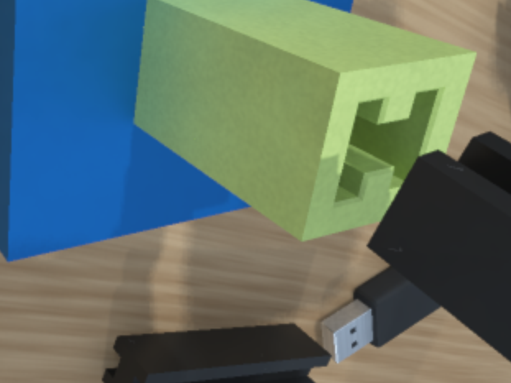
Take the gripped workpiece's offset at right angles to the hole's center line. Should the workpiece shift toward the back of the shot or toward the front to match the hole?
Toward the back
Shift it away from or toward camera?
Away
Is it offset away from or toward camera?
Toward
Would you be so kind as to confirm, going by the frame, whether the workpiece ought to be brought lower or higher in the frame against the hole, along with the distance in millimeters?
Higher, 2.1 mm
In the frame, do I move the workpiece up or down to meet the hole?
up
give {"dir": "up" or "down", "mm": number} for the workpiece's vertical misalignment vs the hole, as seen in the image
{"dir": "down", "mm": 2.1}
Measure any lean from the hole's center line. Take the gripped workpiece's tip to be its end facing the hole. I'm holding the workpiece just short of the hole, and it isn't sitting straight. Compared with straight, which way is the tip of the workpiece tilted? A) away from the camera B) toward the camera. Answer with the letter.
B
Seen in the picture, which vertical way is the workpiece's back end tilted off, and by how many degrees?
Down, 8°
